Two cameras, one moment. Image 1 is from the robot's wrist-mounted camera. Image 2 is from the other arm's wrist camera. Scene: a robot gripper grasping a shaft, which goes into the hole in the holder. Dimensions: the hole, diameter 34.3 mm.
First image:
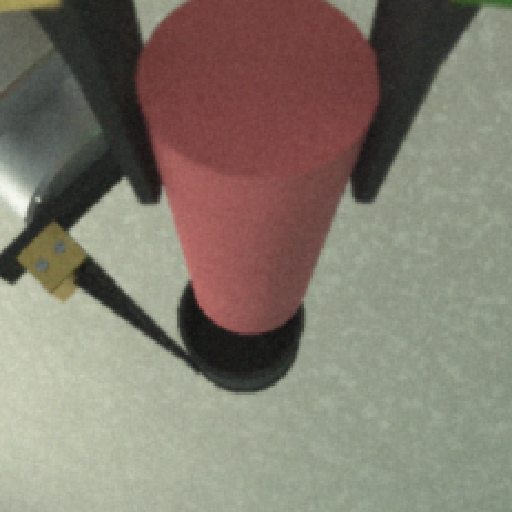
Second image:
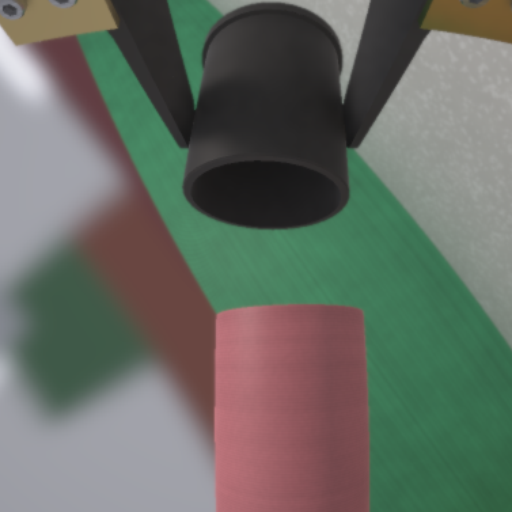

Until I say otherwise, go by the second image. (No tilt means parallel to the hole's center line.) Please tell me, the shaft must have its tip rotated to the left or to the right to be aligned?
To the right.
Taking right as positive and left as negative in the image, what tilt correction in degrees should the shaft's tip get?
3°
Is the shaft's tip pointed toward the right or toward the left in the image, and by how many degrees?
Toward the left, 3°
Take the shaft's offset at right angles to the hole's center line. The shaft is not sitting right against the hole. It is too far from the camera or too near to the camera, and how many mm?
Too near to the camera, by 1.3 mm.
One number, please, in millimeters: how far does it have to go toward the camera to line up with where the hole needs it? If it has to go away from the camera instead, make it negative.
-1.3 mm
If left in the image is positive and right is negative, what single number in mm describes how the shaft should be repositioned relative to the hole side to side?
+6.0 mm
